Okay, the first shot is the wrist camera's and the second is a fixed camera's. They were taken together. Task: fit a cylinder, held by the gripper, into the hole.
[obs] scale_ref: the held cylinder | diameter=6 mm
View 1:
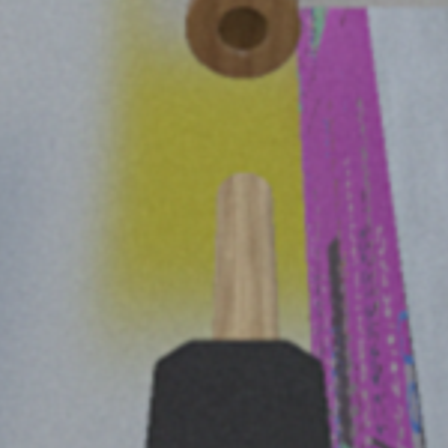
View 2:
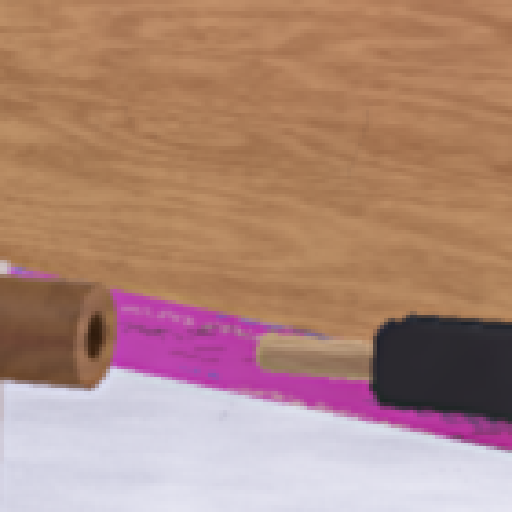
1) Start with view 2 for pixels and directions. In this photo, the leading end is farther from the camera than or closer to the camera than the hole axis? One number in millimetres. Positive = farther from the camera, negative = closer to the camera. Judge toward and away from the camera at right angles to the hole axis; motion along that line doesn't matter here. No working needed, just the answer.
0.0
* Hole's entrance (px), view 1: (243, 31)
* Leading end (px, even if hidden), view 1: (244, 189)
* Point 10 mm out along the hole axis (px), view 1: (243, 76)
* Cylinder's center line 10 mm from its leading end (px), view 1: (245, 274)
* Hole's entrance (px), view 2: (96, 336)
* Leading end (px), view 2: (261, 351)
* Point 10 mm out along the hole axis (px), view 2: (153, 341)
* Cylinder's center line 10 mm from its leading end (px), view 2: (320, 357)
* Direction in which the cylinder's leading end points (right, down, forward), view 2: [-0.88, -0.17, 0.44]
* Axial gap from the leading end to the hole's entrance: 28.5 mm
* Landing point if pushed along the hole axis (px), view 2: (96, 336)
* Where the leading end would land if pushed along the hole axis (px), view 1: (243, 31)
